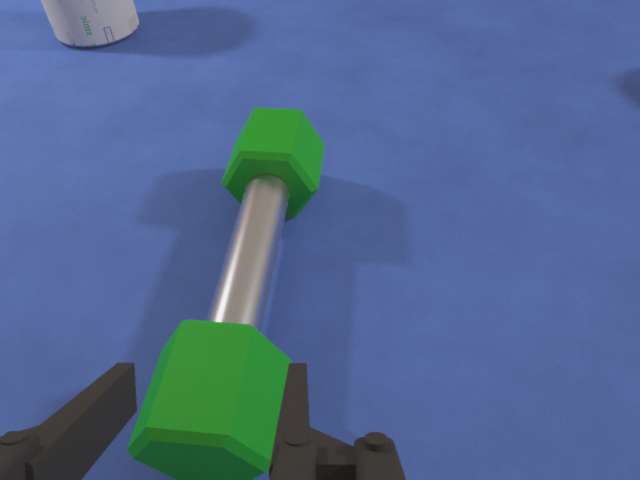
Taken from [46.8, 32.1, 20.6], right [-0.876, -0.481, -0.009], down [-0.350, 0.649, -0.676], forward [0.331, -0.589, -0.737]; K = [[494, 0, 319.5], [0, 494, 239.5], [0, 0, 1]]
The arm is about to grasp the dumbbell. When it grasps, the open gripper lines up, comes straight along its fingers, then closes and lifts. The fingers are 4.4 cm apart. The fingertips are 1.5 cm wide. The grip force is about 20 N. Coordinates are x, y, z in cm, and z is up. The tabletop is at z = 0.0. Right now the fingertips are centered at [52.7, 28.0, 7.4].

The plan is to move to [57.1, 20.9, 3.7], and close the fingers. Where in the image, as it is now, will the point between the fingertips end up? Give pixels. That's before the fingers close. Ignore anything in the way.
[243, 251]

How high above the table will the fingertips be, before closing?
3.7 cm

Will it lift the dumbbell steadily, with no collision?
No
